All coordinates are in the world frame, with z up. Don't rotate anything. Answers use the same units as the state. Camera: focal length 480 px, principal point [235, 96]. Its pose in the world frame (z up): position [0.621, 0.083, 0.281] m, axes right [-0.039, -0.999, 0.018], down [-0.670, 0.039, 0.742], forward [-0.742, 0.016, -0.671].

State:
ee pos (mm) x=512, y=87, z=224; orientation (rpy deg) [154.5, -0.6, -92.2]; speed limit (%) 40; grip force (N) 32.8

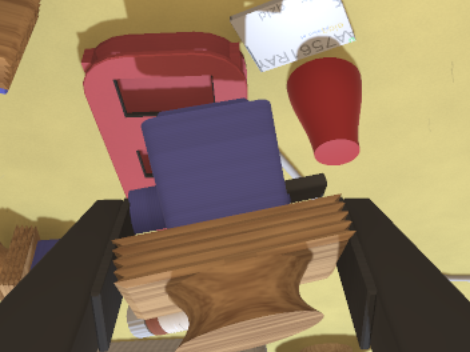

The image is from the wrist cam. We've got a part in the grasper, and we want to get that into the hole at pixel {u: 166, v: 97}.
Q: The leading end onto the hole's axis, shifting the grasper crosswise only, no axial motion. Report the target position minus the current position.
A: x=-10, y=13, z=0
